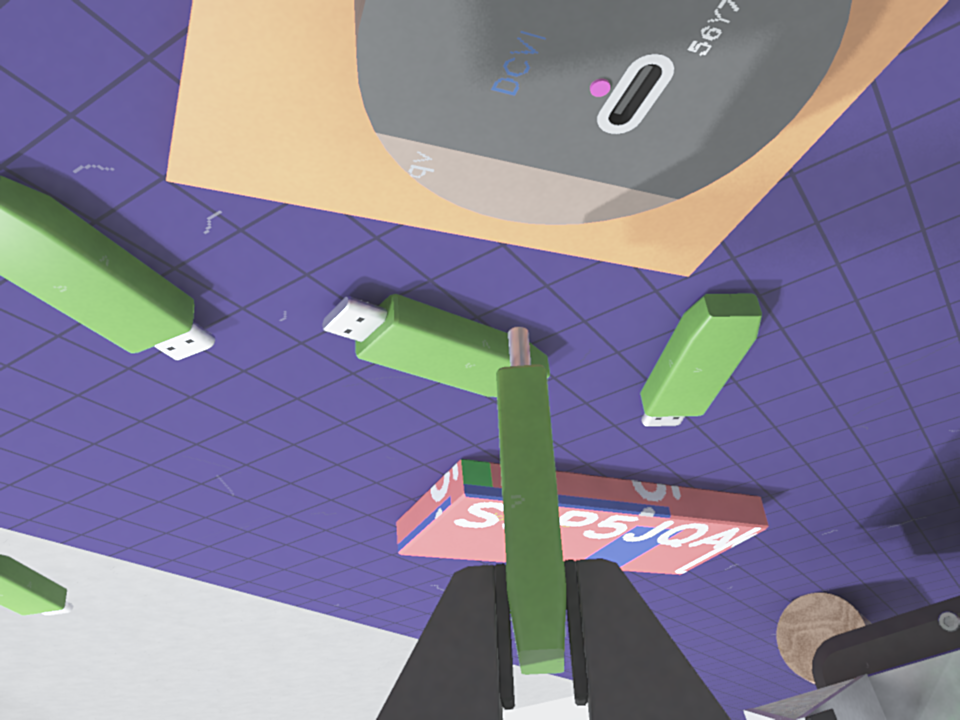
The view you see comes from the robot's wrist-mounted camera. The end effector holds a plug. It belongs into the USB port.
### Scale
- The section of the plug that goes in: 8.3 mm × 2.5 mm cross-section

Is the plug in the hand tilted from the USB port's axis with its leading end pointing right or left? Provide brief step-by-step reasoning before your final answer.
Leading end at (519, 344)
30 mm back along its center line: (535, 567)
If it were straight, that would be at (552, 570)
The difference has a component of 15.2 px left
At about 8.99 px/mm, that's 15.2 / 8.99 = 1.7 mm
Its rear end leans asin(1.7 / 30) = 3° that way, so its leading end points right
Answer: right
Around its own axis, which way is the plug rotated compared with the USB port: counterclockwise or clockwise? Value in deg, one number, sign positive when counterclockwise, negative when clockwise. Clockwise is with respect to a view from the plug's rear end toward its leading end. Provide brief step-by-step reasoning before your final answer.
Across its leading end, its midline runs from (509, 345) to (528, 343)
Matched to the USB port, that would run from (510, 342) to (527, 346)
So it's rolled about 26° counterclockwise
Answer: 26
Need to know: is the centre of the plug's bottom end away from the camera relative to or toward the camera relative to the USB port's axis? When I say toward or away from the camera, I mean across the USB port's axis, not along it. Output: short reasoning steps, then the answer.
Leading end at (519, 344), USB port at (634, 95)
Gap along the axis ≈ 9.0 mm
Pushed straight in, it lands at (510, 288)
Its miss has a component of 159.2 px away from the camera
Scale that way ≈ 5.5 px/mm
Offset = 159.2 / 5.5 = 28.9 mm
Answer: away
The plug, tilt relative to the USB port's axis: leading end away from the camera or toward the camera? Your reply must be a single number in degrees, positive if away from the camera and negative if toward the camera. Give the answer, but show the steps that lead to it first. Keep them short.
If it were straight, the plug would be seen about 58° from end-on
It's seen about 55° from end-on
Its rear end leans 58 - 55 = 3° toward the camera, so its leading end points away from the camera
Answer: 3
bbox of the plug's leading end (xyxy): [508, 325, 529, 362]
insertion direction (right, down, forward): [-0.10, -0.85, 0.52]
